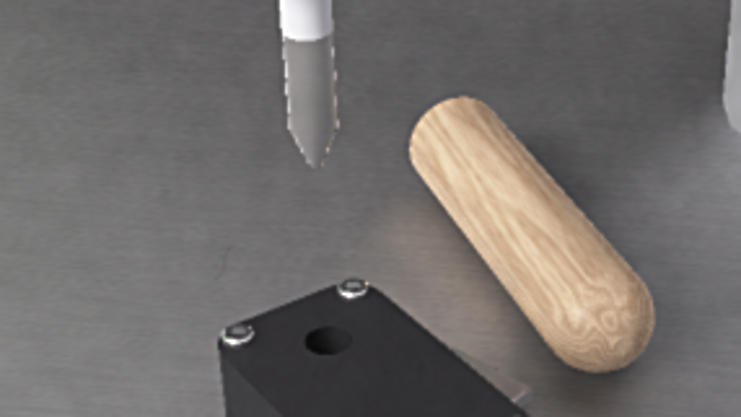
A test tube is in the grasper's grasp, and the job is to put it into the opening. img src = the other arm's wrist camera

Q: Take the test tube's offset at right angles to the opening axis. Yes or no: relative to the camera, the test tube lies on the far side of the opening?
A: Yes
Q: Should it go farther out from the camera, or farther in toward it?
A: Farther in toward the camera, 5 mm.
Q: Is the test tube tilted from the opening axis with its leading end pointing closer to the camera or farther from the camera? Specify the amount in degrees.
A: 0°
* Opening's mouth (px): (328, 340)
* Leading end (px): (315, 164)
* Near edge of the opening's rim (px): (329, 355)
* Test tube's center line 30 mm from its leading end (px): (307, 29)
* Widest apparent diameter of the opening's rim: 48 px
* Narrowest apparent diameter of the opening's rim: 28 px
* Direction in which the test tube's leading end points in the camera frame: [0.01, 0.82, 0.57]
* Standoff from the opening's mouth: 0.041 m
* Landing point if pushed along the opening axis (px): (326, 326)
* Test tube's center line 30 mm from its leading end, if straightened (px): (307, 29)
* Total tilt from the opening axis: 0°
